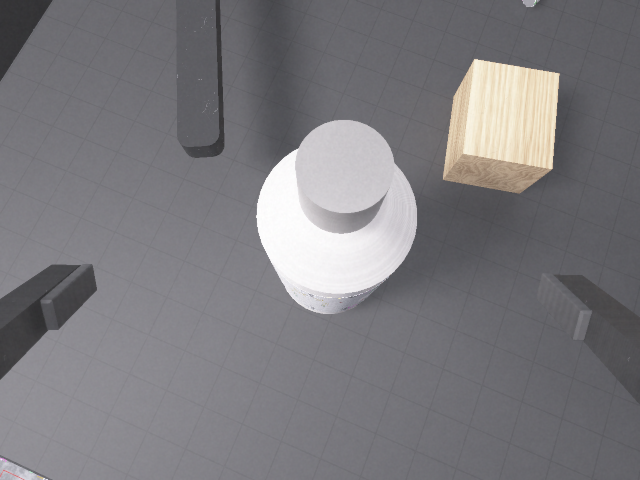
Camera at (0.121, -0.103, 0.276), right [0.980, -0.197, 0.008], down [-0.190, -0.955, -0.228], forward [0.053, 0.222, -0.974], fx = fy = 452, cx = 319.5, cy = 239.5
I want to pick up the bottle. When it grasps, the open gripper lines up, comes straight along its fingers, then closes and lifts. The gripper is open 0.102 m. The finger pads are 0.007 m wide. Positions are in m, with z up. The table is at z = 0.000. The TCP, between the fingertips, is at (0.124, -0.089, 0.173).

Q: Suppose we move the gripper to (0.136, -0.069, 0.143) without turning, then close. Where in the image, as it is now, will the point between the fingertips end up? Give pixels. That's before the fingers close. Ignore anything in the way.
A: (341, 222)

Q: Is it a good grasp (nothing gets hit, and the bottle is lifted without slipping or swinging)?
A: No
